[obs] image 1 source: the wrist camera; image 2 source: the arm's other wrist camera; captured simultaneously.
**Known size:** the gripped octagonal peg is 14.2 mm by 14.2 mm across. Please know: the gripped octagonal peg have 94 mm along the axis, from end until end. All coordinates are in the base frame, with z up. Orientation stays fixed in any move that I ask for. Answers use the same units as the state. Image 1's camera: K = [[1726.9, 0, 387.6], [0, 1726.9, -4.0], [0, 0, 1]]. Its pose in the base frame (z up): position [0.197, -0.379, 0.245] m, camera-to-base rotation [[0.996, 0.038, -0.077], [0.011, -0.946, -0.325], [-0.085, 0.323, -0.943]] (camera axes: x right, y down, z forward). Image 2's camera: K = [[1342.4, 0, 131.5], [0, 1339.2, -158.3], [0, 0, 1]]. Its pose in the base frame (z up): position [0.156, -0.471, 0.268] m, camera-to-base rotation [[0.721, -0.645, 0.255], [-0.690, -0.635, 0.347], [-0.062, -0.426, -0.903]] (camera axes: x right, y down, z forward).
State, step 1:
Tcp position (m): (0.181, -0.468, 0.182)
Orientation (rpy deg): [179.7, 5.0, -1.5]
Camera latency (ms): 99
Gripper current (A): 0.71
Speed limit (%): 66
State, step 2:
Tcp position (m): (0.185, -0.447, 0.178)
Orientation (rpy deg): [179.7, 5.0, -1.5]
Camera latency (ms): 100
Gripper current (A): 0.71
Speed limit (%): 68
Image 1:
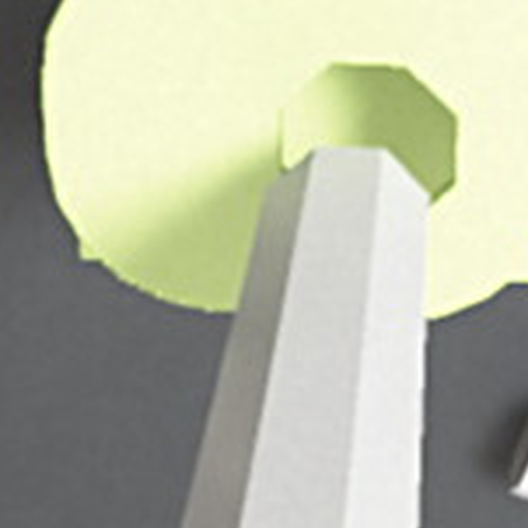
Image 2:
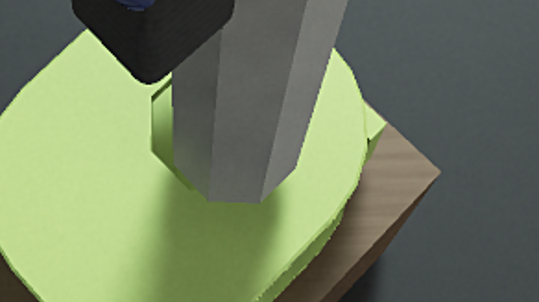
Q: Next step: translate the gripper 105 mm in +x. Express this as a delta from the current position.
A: (0.105, 0.000, 0.000)
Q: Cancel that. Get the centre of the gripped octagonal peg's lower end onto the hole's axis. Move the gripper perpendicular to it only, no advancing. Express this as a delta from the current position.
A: (0.001, 0.004, 0.000)
